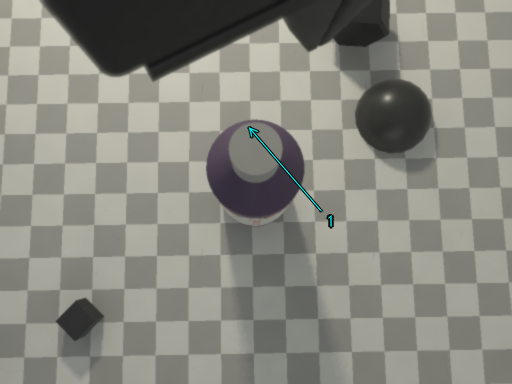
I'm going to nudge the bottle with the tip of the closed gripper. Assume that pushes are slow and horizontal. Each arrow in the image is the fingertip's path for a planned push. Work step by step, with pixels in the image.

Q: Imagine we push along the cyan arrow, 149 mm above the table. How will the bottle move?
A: Center of mass: (255, 179)
Path: (321, 210) to (249, 128)
The push is 149 mm up, and the edge of the base is 31 mm past the center of mass.
Tipping takes table friction over about 0.2, and most tables have more.
Answer: It starts to tip over.
